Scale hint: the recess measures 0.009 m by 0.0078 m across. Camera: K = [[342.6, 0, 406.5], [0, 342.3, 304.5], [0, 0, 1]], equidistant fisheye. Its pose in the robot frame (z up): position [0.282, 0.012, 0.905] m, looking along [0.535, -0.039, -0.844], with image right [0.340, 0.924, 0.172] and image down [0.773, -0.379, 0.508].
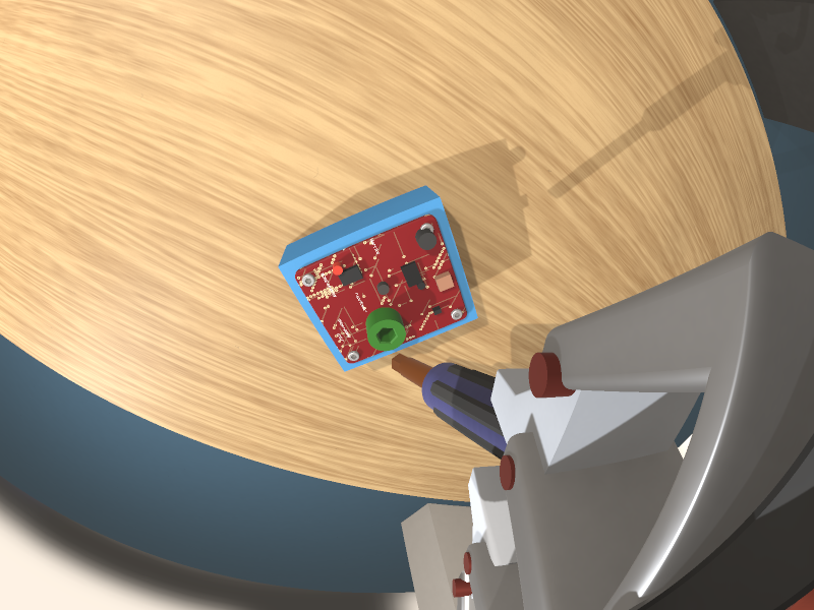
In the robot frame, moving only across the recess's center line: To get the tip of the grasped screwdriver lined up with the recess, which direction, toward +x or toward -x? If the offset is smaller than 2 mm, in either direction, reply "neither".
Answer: neither
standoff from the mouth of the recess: 20.1 mm
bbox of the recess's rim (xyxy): [377, 328, 395, 342]
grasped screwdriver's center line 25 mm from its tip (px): (425, 376)

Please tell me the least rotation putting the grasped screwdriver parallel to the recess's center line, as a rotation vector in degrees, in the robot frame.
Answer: [22, 20, 0]

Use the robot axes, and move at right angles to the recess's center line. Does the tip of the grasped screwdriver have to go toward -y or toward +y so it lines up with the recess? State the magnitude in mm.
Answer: 2.7 mm -y

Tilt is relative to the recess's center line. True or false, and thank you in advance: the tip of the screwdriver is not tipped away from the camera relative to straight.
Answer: False

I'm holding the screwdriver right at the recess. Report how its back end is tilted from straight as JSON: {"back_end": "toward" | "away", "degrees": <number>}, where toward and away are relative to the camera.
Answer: {"back_end": "toward", "degrees": 25}
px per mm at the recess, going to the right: 2.2
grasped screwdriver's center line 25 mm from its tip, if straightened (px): (410, 407)

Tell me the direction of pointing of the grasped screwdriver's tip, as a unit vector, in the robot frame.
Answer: [0.34, -0.37, -0.87]

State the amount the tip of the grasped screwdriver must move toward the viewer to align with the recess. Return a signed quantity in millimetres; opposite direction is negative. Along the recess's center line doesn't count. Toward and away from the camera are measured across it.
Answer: -0.1
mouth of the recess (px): (386, 335)

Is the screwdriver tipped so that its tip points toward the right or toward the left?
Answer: Its tip points toward the left.

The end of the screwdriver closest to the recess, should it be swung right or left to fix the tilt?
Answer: It should be swung right.
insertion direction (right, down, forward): [-0.17, -0.51, 0.84]
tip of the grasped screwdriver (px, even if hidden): (399, 362)
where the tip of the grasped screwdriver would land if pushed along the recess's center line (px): (392, 334)
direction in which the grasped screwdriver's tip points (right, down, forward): [-0.38, -0.04, 0.93]
